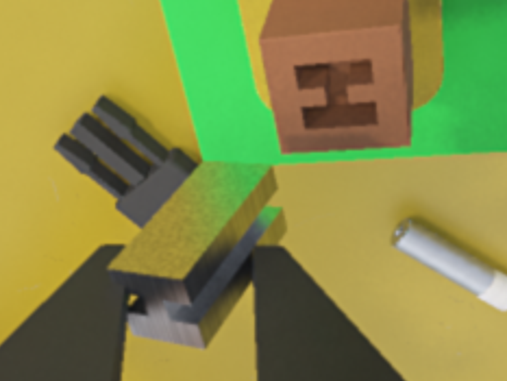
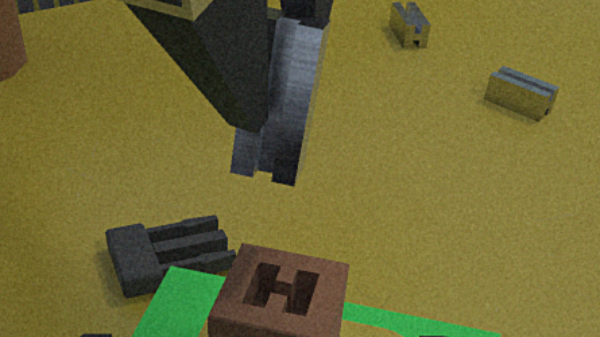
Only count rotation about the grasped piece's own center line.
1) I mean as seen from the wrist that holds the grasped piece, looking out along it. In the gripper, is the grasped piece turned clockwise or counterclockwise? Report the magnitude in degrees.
Counterclockwise, 15.8 deg
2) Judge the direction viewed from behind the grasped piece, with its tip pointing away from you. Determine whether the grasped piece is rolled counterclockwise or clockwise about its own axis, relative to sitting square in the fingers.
Counterclockwise
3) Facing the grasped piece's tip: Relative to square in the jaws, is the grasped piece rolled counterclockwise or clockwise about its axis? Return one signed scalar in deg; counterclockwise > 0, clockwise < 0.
-15.8
